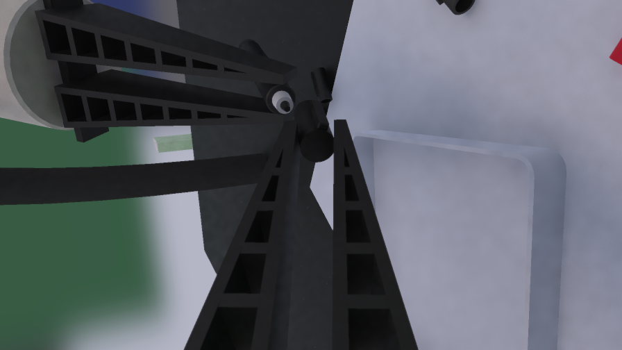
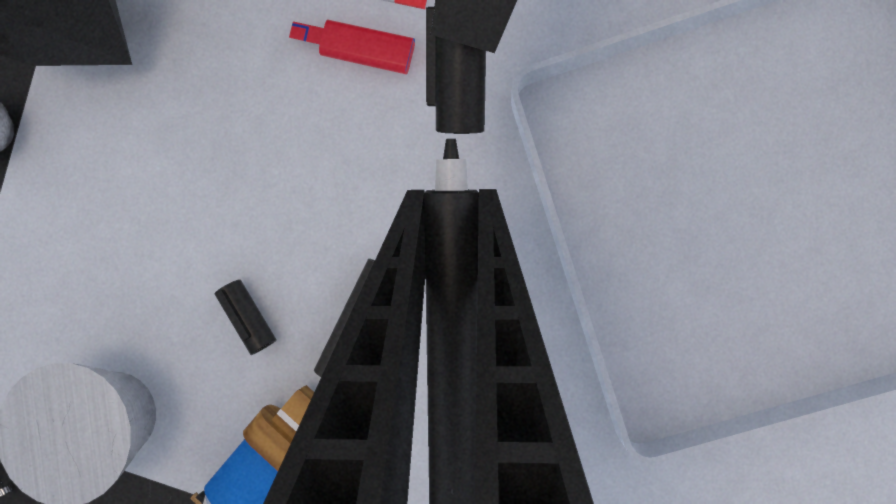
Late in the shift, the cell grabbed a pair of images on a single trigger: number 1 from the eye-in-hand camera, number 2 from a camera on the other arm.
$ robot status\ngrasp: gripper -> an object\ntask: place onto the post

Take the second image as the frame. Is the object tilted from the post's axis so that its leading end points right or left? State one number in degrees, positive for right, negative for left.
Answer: -1
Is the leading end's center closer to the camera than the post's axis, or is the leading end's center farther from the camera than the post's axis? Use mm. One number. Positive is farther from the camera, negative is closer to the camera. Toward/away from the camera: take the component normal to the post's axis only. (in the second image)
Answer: 8.5
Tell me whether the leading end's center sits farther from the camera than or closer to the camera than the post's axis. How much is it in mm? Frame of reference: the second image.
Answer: 8.5 mm farther
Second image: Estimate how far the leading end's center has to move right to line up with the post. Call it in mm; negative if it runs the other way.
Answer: -2.4
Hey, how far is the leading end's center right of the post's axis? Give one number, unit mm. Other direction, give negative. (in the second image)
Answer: 2.4
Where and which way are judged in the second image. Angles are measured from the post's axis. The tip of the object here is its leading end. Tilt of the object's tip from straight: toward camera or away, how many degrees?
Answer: Away, 8°
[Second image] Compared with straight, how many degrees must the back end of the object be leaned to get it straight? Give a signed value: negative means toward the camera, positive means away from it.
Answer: +8°
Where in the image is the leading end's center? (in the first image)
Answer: (308, 114)
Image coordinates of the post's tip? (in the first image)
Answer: (287, 109)
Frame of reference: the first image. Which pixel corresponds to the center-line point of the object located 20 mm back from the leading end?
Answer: (314, 133)
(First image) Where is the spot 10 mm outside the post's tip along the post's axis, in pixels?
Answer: (292, 117)
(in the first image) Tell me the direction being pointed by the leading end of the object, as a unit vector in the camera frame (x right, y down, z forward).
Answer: [-0.11, -0.49, 0.87]
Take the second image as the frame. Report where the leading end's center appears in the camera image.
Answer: (460, 131)
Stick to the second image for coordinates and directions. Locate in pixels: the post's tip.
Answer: (450, 138)
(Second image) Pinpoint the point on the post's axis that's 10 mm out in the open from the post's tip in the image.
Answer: (450, 97)
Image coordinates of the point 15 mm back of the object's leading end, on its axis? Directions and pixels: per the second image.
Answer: (460, 72)
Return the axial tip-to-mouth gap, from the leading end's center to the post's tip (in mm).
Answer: 2.2
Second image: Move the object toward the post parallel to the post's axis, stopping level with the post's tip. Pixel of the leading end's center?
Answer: (460, 140)
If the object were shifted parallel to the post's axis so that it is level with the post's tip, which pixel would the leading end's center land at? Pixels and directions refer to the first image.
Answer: (307, 112)
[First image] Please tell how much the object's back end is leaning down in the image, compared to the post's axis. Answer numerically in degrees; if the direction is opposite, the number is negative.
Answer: 1
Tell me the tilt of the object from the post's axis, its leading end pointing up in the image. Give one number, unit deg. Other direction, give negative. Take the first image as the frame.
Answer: 1
